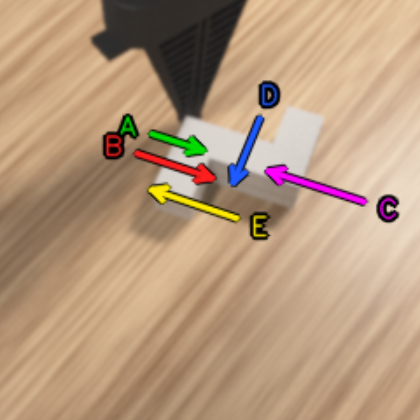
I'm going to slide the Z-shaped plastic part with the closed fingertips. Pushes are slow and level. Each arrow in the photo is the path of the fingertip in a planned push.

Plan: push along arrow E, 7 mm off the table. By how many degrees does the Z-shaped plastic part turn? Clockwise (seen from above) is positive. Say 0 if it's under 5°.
32
